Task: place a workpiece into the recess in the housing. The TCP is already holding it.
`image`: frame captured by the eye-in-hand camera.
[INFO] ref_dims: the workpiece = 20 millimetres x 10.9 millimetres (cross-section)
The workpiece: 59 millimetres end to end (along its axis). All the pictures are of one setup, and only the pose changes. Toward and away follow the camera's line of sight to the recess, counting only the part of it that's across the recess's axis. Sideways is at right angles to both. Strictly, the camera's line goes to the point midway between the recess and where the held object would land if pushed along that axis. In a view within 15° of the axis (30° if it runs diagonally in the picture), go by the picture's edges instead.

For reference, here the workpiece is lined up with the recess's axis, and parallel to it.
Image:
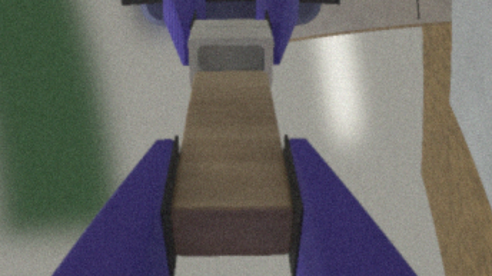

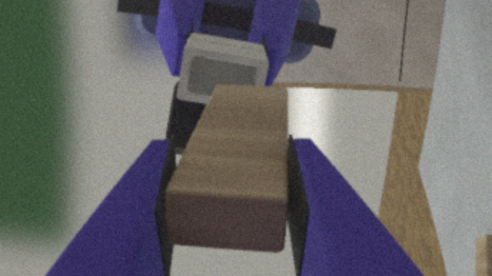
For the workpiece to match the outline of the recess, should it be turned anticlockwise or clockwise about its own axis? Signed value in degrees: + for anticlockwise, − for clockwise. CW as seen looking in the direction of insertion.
-9.7
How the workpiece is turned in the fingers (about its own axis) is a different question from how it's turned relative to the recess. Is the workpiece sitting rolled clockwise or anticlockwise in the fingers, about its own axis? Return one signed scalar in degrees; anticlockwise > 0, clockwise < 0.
-1.2
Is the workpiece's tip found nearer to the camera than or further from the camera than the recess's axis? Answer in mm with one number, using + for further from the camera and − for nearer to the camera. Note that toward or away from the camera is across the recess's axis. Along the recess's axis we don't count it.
+2.1
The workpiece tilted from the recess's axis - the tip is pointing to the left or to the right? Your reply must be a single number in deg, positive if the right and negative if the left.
+6.3
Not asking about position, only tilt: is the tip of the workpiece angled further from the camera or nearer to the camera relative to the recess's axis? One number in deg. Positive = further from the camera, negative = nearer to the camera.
+1.3
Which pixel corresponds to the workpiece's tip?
(251, 103)
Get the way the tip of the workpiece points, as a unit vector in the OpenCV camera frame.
[0.08, -0.51, 0.86]

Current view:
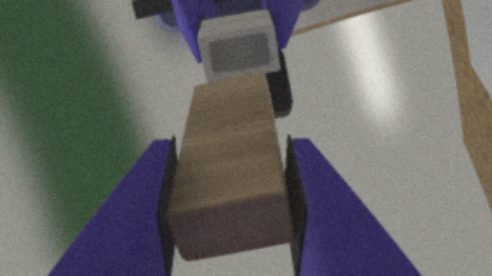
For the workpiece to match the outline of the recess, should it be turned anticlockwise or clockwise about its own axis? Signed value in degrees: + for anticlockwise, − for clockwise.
-3.3
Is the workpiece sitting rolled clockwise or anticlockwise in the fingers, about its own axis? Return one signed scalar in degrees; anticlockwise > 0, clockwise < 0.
+13.6
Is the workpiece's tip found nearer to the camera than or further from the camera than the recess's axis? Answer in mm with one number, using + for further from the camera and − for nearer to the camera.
+0.3
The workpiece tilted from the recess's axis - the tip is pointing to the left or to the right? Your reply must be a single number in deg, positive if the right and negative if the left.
+0.5
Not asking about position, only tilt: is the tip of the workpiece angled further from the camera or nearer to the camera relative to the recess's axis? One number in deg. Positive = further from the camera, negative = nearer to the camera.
+2.8
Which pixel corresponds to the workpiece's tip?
(232, 95)
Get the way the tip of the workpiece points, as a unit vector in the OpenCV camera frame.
[-0.02, -0.56, 0.83]

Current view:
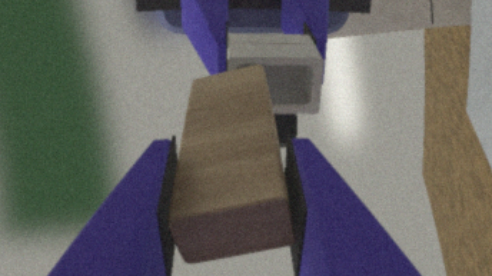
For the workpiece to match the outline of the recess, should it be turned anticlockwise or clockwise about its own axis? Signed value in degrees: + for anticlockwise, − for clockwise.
-13.7
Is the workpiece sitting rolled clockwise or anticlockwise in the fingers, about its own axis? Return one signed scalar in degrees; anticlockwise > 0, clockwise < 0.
+13.7
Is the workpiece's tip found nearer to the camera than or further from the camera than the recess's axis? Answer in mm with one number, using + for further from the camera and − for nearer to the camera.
-1.4
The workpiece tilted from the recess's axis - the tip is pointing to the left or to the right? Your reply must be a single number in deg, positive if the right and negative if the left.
0.0
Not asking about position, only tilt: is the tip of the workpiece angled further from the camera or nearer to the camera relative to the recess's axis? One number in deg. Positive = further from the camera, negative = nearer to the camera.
0.0
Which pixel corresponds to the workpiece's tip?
(231, 89)
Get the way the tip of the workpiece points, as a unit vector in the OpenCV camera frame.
[-0.03, -0.60, 0.80]

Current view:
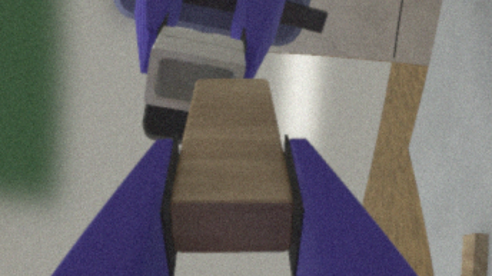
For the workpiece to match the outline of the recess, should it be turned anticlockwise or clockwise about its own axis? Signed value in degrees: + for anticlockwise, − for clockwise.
-12.7
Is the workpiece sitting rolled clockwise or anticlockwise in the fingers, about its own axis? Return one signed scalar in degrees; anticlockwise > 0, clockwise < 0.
0.0
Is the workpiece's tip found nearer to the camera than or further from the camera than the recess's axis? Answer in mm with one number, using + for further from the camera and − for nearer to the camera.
+1.8
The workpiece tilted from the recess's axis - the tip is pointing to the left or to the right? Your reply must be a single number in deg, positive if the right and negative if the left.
+0.7
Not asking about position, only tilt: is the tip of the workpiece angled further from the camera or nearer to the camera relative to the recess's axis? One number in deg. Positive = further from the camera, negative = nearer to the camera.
+3.3
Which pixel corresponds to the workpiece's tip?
(232, 96)
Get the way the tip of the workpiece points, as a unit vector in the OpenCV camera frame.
[-0.02, -0.55, 0.83]

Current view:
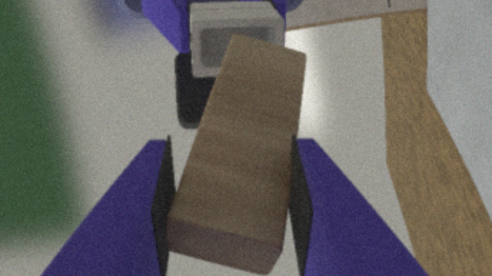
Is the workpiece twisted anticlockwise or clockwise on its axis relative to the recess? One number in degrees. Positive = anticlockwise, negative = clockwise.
-12.0
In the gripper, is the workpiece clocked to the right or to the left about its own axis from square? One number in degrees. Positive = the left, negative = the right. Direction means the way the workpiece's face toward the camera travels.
-11.3
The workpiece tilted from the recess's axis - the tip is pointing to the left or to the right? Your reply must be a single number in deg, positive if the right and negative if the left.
+20.5
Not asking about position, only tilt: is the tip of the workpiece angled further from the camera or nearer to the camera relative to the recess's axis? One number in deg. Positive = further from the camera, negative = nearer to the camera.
-6.6
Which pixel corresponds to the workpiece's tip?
(265, 58)
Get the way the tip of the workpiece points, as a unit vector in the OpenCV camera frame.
[0.16, -0.76, 0.63]

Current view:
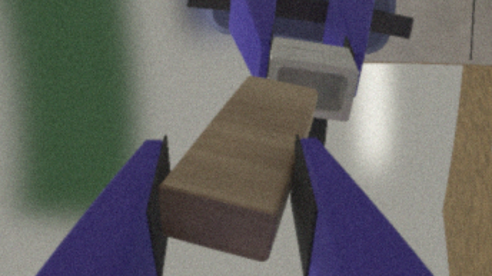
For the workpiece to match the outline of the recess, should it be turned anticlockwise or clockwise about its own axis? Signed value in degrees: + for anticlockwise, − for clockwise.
+0.9
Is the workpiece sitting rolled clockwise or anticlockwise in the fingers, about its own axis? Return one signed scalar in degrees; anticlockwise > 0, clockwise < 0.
-6.5
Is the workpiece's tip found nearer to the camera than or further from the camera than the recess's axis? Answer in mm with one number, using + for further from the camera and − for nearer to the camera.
-1.7
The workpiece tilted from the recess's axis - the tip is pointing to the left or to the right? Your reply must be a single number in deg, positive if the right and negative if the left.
+9.1
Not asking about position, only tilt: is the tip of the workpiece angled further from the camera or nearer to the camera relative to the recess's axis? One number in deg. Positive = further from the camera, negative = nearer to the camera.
+3.0
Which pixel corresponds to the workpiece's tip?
(279, 99)
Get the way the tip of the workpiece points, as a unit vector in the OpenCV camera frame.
[0.25, -0.53, 0.81]

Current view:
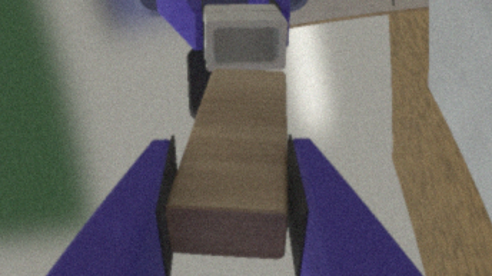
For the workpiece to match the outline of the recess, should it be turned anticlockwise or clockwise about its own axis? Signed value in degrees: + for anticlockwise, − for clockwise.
0.0
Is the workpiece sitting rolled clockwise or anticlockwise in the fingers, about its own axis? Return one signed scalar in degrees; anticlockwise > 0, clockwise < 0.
0.0
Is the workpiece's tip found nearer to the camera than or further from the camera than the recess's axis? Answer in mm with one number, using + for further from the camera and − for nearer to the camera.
+2.4
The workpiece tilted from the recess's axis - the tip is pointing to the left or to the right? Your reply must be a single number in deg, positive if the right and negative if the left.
+9.8
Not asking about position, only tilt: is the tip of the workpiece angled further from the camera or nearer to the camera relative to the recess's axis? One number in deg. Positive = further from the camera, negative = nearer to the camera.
+3.1
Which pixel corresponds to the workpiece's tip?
(248, 87)
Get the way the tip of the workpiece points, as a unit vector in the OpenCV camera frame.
[0.07, -0.61, 0.79]
